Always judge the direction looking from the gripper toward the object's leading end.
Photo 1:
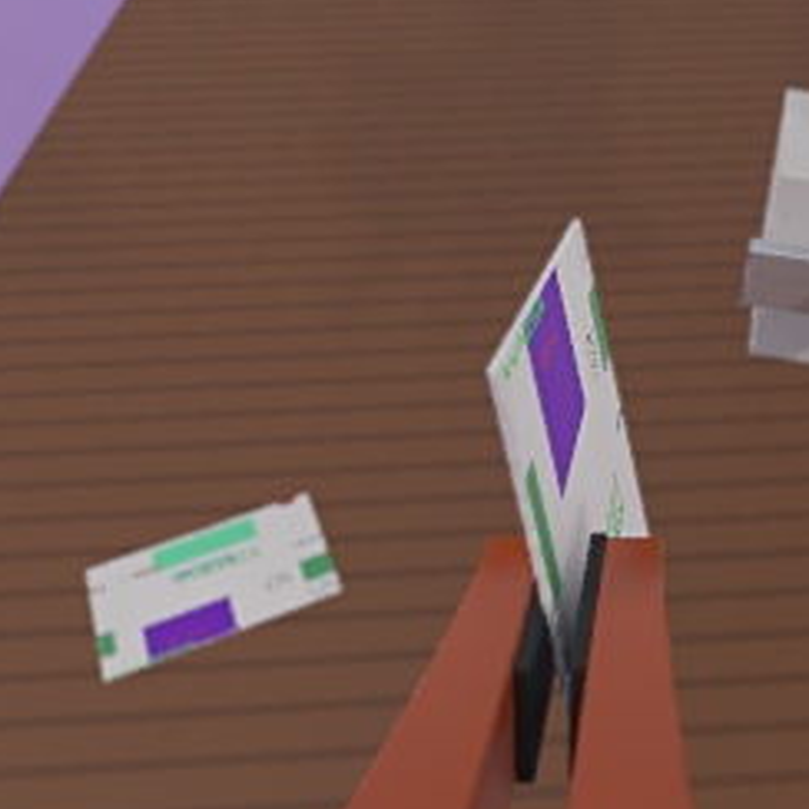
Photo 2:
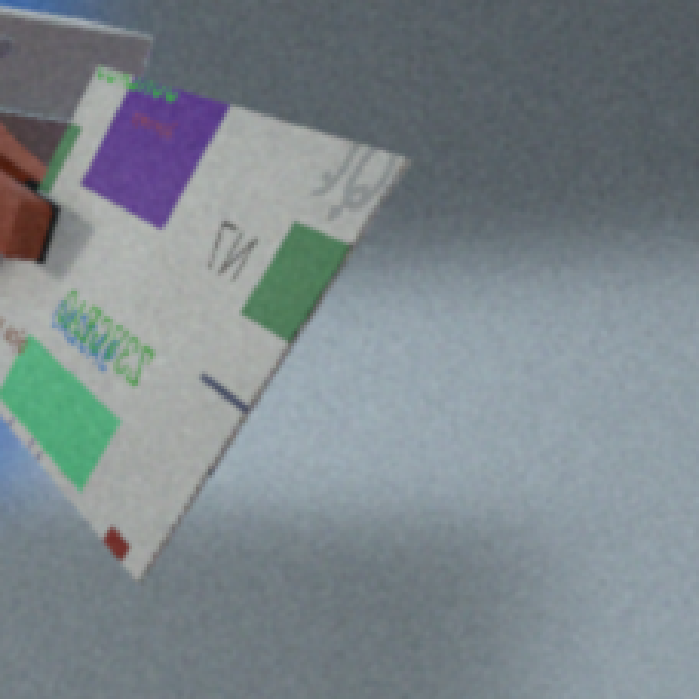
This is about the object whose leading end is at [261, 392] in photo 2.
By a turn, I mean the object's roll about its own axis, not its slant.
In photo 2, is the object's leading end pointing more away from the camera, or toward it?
toward
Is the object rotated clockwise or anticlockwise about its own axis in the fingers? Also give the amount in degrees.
11° anticlockwise
